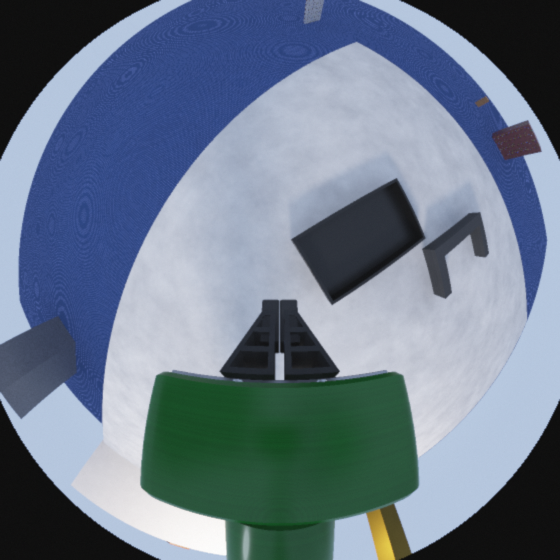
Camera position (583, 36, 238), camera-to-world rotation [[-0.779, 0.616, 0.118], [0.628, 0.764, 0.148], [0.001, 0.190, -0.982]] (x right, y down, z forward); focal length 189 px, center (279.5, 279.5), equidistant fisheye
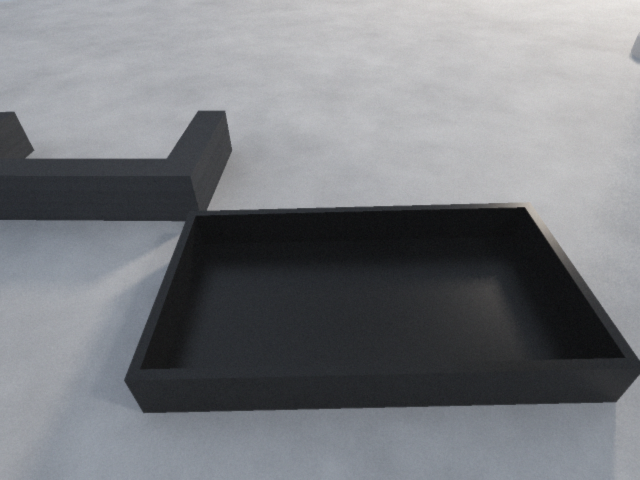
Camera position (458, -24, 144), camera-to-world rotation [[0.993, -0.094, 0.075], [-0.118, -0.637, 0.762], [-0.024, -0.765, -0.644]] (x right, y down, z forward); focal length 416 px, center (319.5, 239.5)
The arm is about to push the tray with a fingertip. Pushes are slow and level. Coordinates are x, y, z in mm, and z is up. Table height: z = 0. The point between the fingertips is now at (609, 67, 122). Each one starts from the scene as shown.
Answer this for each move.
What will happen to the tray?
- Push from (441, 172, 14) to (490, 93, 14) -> It slides, and turns counterclockwise by about 10° (seen from above).
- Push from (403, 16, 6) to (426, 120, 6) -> It slides, and turns clockwise by about 45° (seen from above).
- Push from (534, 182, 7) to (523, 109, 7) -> It slides, and turns clockwise by about 20° (seen from above).
